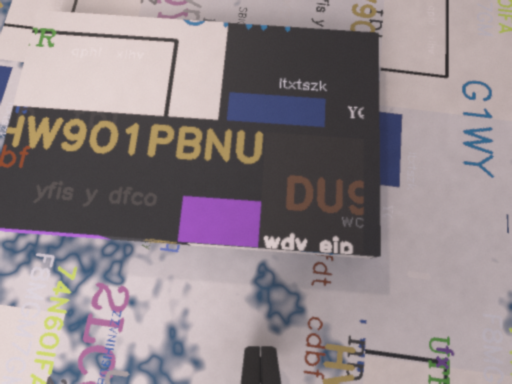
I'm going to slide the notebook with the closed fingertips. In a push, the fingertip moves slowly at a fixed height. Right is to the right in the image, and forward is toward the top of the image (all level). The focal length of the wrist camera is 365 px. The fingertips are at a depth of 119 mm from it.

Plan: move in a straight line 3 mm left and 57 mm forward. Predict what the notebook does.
It slides, and turns counterclockwise by about 10° (seen from above).

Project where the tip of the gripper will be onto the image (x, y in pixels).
(252, 184)

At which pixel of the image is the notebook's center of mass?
(197, 129)

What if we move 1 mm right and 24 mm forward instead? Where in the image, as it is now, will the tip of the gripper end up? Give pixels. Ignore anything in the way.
(262, 279)

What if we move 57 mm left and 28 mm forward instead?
(94, 267)
